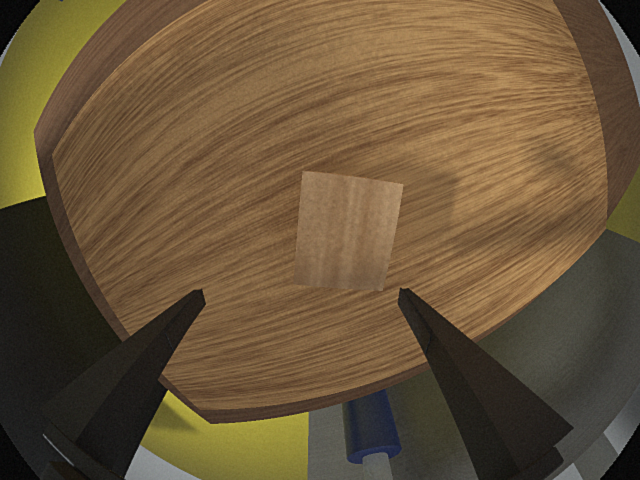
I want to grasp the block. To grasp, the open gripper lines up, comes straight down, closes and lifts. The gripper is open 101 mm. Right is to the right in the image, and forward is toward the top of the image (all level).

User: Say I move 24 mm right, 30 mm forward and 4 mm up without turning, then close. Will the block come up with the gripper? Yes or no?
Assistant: No
